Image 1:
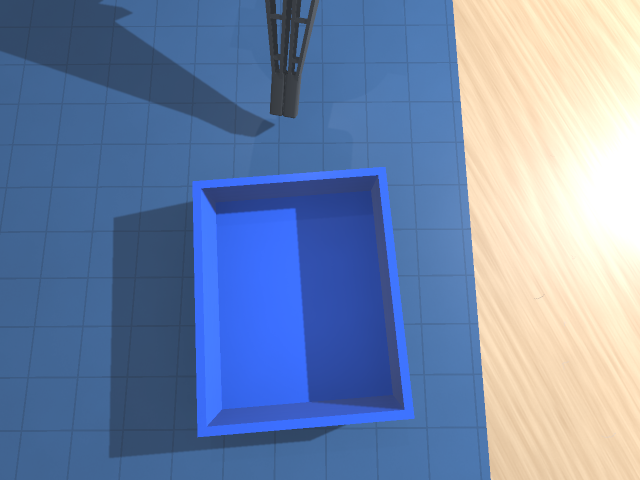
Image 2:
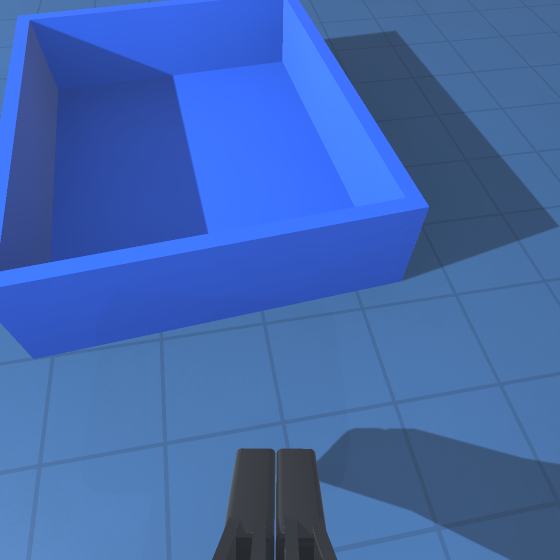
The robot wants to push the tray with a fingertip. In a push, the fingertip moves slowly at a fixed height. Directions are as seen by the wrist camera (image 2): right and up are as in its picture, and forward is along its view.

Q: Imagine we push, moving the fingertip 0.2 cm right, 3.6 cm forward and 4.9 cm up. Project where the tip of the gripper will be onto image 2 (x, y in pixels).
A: [284, 230]

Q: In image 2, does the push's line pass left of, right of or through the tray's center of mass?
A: Right of it

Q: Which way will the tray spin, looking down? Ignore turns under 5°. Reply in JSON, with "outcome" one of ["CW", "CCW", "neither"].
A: {"outcome": "CCW"}
